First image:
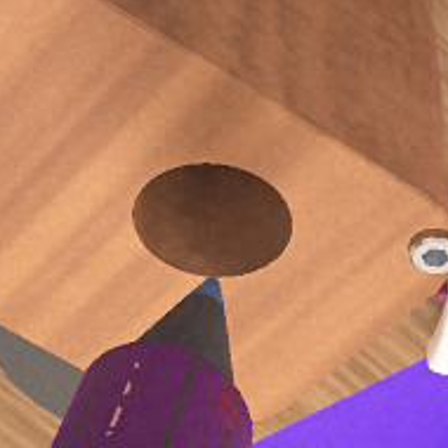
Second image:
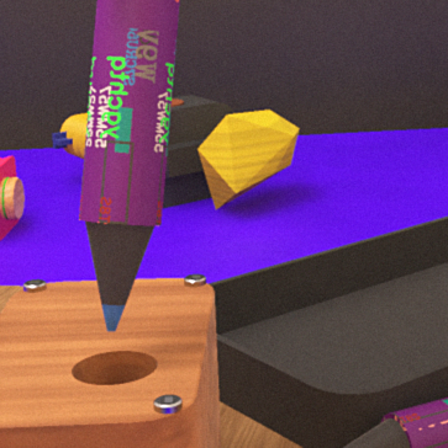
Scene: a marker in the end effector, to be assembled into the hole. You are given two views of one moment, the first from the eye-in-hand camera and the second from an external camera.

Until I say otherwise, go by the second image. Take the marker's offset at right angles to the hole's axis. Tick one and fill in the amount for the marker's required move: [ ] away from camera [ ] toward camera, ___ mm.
Away from camera, 0.8 mm
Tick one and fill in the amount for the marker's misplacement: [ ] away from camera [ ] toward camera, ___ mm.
Toward camera, 0.8 mm
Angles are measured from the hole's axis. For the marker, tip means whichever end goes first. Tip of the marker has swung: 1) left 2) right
1
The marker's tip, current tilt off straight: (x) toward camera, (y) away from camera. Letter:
x
